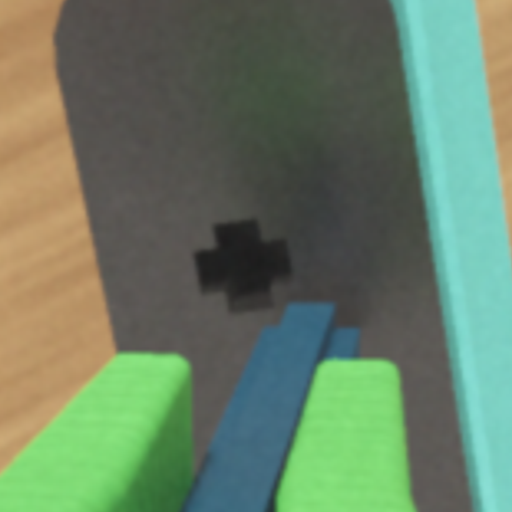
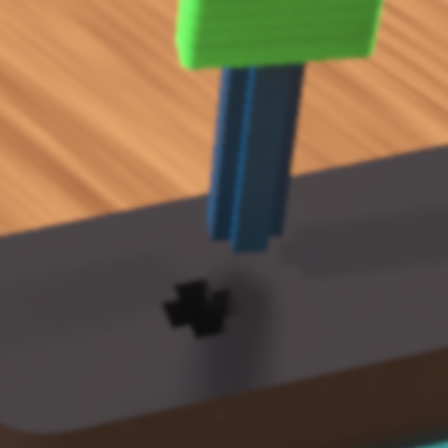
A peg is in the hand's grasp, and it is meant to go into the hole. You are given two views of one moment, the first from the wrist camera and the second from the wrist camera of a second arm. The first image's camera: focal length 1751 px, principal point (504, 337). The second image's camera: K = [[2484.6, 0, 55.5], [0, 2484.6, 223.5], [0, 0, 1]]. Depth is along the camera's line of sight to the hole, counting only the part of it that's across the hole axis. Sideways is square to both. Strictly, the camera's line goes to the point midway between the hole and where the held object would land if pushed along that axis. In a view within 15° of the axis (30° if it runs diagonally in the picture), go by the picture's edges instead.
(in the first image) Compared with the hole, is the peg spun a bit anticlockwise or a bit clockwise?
clockwise
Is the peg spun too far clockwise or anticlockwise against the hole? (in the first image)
clockwise
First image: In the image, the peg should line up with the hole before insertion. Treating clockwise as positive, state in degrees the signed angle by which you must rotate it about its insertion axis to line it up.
-9°
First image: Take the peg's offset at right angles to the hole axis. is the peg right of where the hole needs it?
yes
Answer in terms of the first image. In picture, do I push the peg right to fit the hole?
No
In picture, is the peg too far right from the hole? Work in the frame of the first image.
Yes
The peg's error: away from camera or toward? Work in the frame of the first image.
Away from the camera.
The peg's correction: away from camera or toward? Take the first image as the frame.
Toward the camera.
